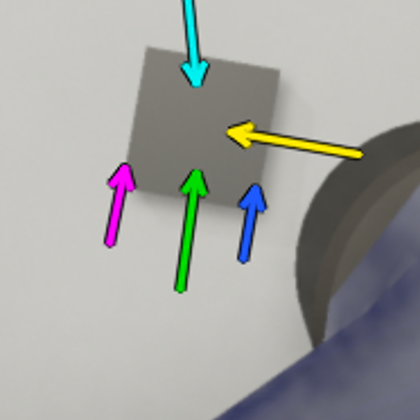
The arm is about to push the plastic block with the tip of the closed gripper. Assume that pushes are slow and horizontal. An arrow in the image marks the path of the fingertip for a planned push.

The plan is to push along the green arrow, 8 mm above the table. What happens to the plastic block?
It slides along with almost no turn.
